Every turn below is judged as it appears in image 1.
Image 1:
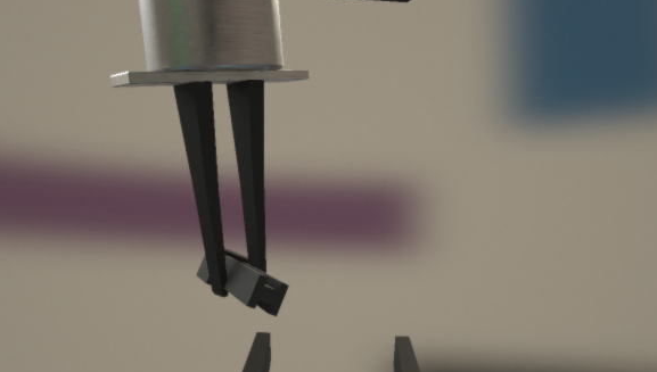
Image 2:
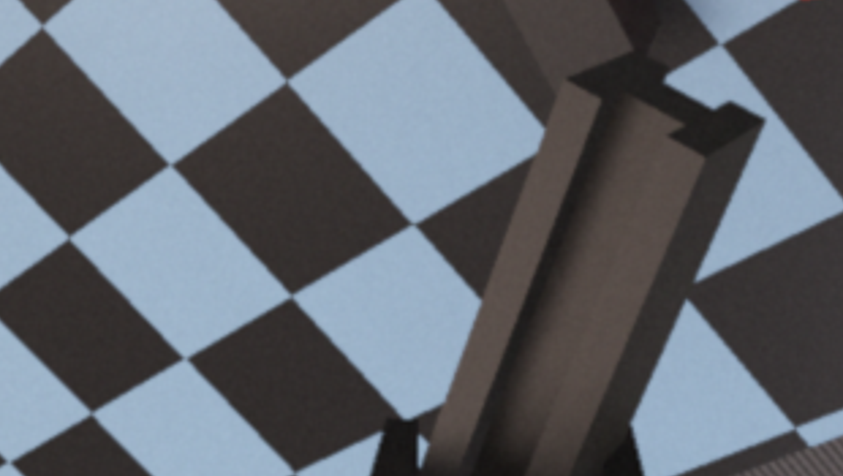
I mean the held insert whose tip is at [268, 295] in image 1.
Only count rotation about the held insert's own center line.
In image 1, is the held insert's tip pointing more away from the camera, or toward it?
toward
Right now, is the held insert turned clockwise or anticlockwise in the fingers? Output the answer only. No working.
clockwise
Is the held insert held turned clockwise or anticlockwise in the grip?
clockwise
